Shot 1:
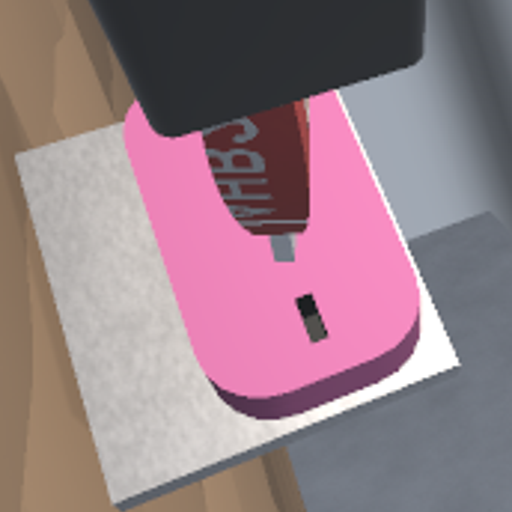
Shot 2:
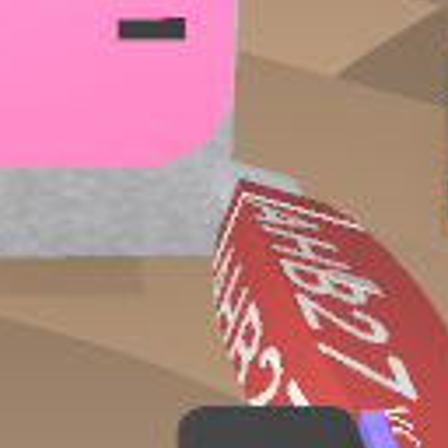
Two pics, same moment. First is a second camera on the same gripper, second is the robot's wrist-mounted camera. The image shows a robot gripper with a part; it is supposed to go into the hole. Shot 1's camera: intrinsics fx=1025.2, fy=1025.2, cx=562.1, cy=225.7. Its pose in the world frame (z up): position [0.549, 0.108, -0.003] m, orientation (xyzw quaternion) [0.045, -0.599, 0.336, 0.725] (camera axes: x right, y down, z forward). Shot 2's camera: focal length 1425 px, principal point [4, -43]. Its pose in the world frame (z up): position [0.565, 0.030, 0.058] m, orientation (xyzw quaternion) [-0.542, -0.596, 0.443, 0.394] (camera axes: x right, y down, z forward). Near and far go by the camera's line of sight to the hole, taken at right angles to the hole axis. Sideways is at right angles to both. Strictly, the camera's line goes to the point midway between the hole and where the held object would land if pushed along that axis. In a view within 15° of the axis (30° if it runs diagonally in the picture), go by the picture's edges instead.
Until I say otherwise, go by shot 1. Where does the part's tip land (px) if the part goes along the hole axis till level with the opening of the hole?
[320, 349]

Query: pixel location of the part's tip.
[285, 234]

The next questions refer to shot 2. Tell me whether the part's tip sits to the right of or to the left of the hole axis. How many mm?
Right, 4.9 mm

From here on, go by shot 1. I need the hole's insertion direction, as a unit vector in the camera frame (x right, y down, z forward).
[-0.10, 0.46, 0.88]

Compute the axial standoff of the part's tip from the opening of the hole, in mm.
37.6 mm

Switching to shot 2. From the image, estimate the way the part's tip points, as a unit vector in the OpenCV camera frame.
[-0.05, -0.26, 0.96]

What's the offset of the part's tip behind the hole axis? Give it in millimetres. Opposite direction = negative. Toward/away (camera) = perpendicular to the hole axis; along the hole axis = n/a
2.0

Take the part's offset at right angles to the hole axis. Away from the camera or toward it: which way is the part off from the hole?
away

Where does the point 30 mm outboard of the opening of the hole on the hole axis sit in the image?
[181, 138]

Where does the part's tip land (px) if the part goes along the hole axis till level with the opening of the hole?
[196, 32]

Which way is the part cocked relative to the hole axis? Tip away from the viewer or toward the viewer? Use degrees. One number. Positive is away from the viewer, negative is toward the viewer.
1

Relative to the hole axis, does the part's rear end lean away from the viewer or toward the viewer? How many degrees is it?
Toward, 1°

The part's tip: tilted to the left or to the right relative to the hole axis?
Left

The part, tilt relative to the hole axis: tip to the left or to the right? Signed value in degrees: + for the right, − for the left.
-3

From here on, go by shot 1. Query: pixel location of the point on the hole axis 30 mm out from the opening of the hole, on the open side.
[283, 225]

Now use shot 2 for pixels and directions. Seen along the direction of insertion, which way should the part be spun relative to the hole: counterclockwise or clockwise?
It should be spun counterclockwise.

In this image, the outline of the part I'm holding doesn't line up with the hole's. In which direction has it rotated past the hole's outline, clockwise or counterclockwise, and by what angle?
Clockwise, 19°.

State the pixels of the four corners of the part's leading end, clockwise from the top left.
[217, 155], [293, 177], [284, 199], [208, 177]

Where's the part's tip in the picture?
[250, 177]

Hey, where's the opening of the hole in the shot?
[150, 29]

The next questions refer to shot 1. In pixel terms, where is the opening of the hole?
[311, 318]

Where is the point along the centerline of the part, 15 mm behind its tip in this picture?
[273, 171]

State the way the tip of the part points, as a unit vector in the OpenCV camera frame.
[-0.15, 0.43, 0.89]
